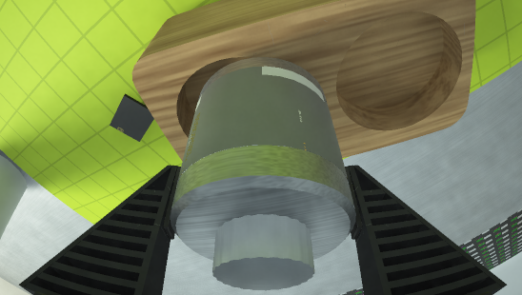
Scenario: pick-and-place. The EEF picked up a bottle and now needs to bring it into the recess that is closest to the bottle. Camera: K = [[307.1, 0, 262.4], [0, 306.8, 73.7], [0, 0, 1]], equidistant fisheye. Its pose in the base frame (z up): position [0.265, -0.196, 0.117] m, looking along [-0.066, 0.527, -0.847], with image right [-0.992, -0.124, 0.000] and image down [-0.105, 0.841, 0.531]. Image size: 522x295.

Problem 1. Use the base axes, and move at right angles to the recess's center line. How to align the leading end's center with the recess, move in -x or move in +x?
+x
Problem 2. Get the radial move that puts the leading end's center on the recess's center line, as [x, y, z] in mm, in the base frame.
[6.9, 6.2, 0.0]
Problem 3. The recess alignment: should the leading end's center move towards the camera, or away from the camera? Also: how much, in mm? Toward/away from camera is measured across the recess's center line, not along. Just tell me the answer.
away, 6 mm
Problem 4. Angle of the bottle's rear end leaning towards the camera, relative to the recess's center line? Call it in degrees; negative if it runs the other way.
0
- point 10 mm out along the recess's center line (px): (243, 133)
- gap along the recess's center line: 2 mm
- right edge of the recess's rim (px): (312, 120)
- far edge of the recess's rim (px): (243, 163)
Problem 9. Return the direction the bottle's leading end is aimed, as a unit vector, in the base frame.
[0.01, 0.00, -1.00]
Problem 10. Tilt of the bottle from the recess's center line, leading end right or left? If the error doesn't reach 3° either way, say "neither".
neither
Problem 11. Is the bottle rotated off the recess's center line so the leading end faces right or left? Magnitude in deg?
0°
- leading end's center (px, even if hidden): (262, 110)
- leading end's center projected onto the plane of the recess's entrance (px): (262, 108)
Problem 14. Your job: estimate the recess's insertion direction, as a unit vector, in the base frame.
[0.00, 0.00, -1.00]
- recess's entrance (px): (244, 117)
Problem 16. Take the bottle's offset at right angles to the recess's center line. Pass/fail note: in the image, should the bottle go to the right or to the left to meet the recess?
To the left
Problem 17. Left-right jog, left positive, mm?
7 mm
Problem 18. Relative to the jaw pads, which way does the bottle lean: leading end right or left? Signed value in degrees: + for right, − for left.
0
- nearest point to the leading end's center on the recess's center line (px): (244, 120)
